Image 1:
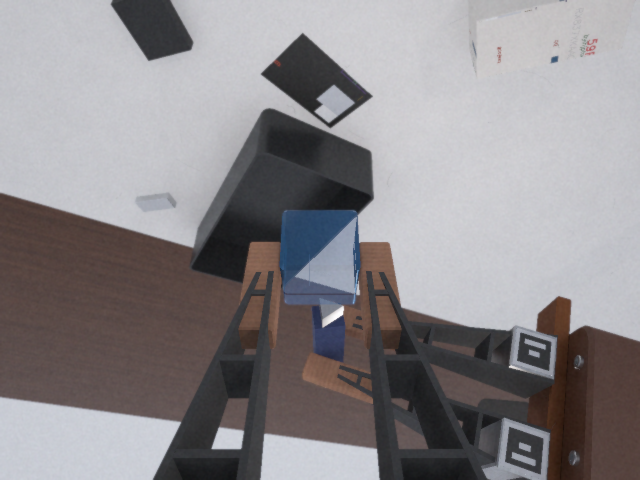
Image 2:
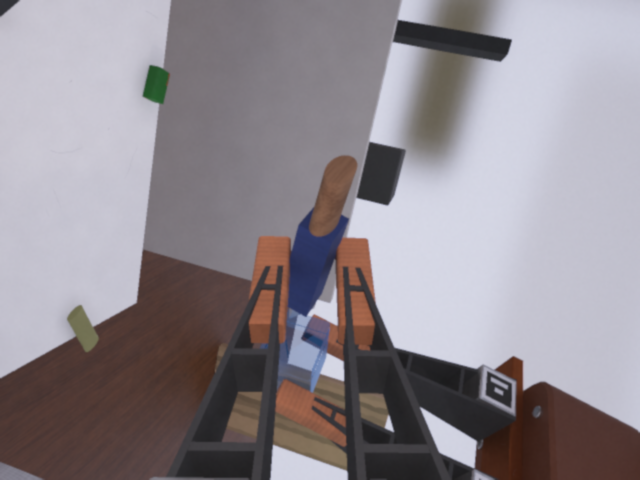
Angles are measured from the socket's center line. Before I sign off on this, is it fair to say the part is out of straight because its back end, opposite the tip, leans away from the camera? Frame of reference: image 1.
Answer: No

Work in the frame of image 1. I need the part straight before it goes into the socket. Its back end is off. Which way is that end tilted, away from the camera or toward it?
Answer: Toward the camera.

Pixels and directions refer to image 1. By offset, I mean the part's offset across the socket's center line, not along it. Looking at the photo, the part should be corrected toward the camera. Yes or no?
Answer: No

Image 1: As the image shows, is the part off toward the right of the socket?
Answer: Yes

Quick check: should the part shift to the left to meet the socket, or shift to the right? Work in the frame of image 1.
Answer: It should shift to the left.
